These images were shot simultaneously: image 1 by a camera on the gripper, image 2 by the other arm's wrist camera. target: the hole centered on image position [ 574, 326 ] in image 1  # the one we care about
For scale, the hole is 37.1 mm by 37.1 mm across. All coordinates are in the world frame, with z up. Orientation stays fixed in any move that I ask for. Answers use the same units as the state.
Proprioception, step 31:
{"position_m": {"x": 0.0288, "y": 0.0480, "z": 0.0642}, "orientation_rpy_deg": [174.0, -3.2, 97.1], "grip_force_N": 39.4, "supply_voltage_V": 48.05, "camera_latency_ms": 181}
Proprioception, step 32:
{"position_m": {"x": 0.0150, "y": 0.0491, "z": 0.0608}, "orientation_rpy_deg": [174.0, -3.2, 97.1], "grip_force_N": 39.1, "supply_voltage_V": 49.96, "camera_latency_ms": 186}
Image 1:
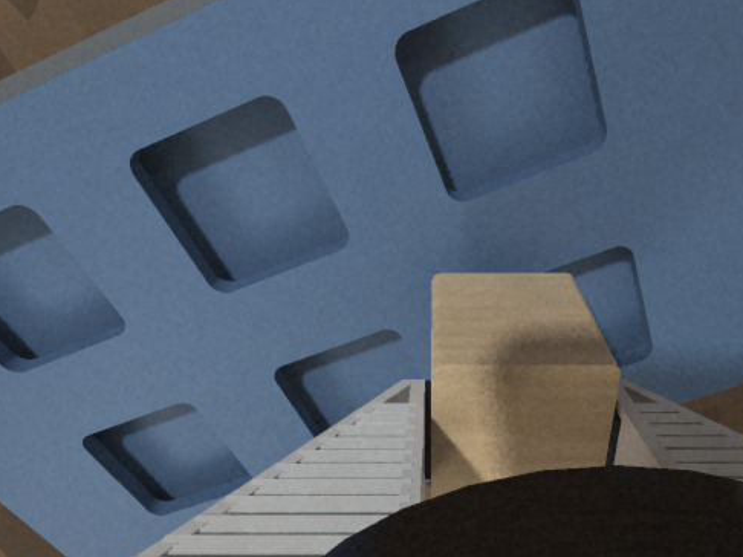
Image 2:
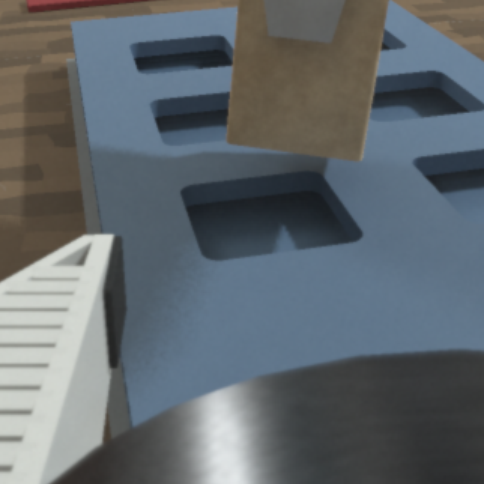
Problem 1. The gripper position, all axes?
{"x": 0.0150, "y": 0.0491, "z": 0.0608}
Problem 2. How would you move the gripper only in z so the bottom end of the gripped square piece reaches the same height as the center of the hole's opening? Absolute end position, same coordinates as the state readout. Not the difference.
{"x": 0.0150, "y": 0.0491, "z": 0.0487}
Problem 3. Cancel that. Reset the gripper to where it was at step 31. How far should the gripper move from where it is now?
{"x": 0.0138, "y": -0.0011, "z": 0.0034}
